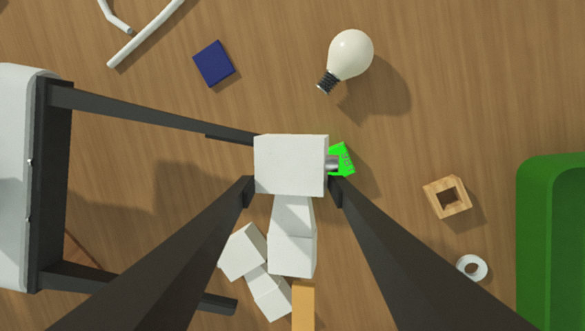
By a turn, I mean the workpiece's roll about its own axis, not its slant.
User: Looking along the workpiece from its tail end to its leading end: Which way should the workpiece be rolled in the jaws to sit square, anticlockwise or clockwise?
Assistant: anticlockwise
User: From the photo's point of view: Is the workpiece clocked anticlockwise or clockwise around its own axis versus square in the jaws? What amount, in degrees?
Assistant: 13 degrees clockwise
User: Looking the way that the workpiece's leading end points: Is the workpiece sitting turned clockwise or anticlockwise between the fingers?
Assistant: clockwise
